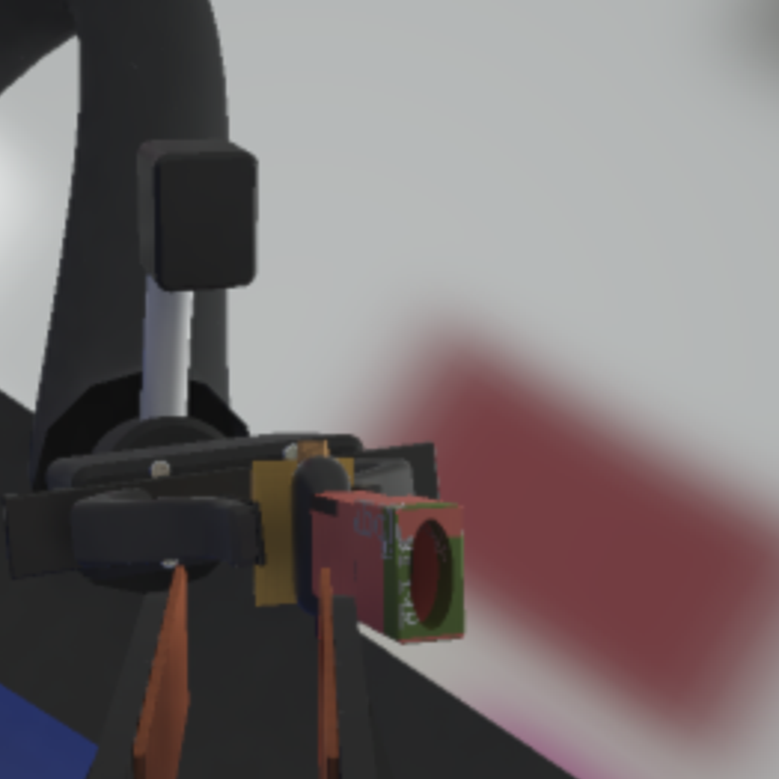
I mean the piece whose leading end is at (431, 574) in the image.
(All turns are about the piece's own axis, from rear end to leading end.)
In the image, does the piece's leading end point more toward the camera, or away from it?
Toward
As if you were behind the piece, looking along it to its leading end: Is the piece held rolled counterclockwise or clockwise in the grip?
Counterclockwise
